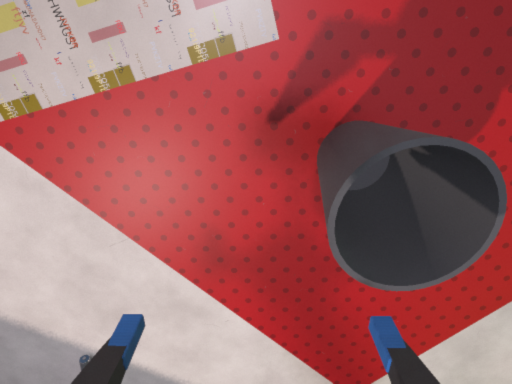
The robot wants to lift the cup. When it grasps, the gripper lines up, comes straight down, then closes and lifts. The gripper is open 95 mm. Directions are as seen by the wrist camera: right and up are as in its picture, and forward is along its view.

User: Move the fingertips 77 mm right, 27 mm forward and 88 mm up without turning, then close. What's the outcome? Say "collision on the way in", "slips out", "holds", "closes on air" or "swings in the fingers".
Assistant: slips out

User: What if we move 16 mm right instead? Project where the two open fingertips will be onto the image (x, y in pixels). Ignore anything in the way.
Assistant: [182, 319] and [406, 321]

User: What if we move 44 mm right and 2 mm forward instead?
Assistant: [248, 318] and [469, 320]

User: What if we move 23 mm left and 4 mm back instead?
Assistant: [85, 323] and [316, 325]

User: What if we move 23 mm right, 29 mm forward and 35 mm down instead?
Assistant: [210, 364] and [393, 365]

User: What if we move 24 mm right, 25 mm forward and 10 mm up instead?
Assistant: [210, 280] and [398, 281]

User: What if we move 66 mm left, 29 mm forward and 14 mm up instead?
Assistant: [37, 270] and [220, 271]

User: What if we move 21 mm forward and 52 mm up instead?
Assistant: [160, 197] and [353, 198]
